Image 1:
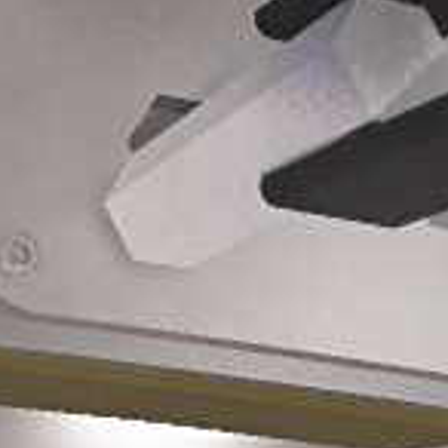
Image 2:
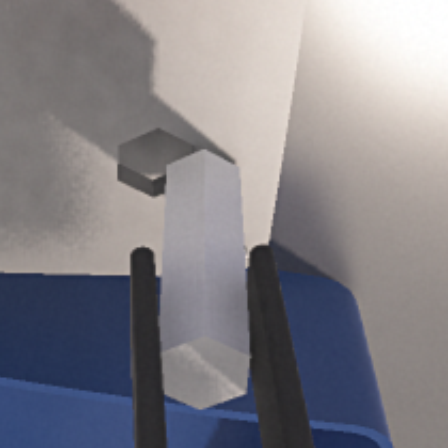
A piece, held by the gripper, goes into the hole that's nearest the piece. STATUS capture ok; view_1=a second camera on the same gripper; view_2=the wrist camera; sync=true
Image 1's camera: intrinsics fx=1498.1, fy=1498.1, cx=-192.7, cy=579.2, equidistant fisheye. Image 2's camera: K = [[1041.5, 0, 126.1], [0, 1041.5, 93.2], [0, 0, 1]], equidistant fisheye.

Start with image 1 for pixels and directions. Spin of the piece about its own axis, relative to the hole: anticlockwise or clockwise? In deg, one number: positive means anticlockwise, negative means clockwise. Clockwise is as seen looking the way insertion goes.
2
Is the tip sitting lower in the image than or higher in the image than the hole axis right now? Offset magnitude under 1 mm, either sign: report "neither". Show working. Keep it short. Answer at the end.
Tip at [160, 211], hole at [186, 151]
Gap along the axis ≈ 0.8 mm
Pushed straight in, it lands at [157, 213]
Its miss has a component of 65.3 px toward the bottom of the picture
Scale that way ≈ 9.13 px/mm
Offset = 65.3 / 9.13 = 7.2 mm
Answer: lower
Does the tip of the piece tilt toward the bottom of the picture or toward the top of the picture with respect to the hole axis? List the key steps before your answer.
Tip at [160, 211]
30 mm back along its center line: [318, 112]
If it were straight, that would be at [298, 132]
The difference has a component of 24.2 px toward the top of the picture
At about 10.99 px/mm, that's 24.2 / 10.99 = 2.2 mm
Its tail end leans asin(2.2 / 30) = 4° that way, so its tip points toward the bottom of the picture
Answer: down
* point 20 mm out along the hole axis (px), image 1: [273, 96]
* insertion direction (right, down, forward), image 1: [-0.18, 0.00, 0.98]
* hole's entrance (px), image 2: [156, 163]
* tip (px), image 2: [202, 183]
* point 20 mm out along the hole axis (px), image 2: [161, 250]
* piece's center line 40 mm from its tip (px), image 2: [202, 362]
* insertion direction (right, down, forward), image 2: [-0.02, -0.55, 0.83]
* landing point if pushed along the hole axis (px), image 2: [202, 180]
